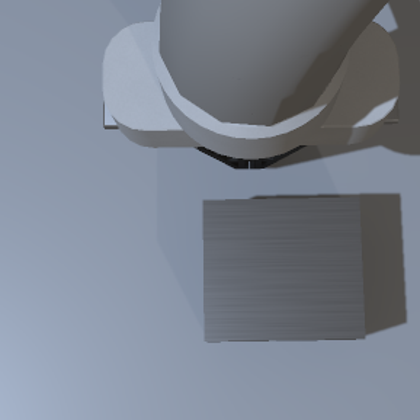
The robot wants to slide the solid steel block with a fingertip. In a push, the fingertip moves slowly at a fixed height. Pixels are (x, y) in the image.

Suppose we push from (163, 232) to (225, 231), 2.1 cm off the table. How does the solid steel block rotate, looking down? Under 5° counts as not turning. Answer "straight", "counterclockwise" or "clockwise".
clockwise
